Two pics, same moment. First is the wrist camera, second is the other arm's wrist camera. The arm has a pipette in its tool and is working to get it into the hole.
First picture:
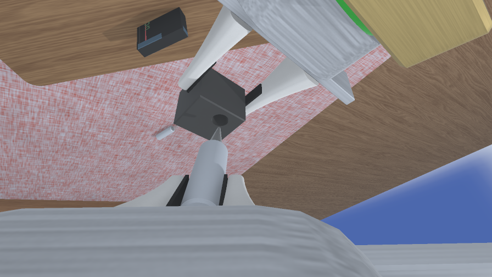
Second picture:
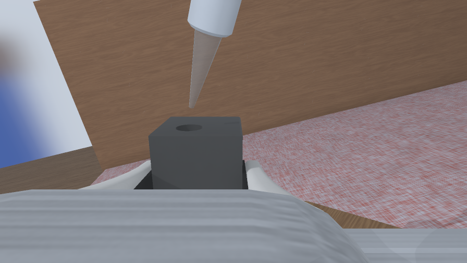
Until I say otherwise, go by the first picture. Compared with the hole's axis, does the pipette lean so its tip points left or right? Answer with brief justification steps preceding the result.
Tip at (219, 128)
50 mm back along its center line: (207, 178)
If it were straight, that would be at (214, 211)
The difference has a component of 7.9 px left
At about 2.36 px/mm, that's 7.9 / 2.36 = 3.3 mm
Its tail end leans asin(3.3 / 50) = 4° that way, so its tip points right
Final answer: Right
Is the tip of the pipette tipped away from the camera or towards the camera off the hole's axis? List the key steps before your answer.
If it were straight, the pipette would be seen about 49° from end-on
It's seen about 24° from end-on
Its tail end leans 49 - 24 = 25° towards the camera, so its tip points away from the camera
Final answer: Away
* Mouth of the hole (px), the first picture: (220, 120)
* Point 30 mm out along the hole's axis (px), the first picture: (217, 162)
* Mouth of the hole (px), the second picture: (189, 127)
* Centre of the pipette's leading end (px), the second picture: (191, 107)
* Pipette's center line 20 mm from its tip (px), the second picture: (203, 54)
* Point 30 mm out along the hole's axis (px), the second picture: (185, 43)
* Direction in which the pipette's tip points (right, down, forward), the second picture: [-0.29, 0.79, 0.54]
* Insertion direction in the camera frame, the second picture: [0.00, 0.96, 0.26]
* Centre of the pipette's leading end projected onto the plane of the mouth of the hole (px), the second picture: (192, 128)
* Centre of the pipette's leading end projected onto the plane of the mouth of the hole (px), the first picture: (219, 118)
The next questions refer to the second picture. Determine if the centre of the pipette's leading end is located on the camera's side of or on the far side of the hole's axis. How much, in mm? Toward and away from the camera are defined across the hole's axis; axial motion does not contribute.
1.7 mm to the camera's side
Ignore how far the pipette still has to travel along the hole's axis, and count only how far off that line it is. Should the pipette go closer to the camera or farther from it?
Farther
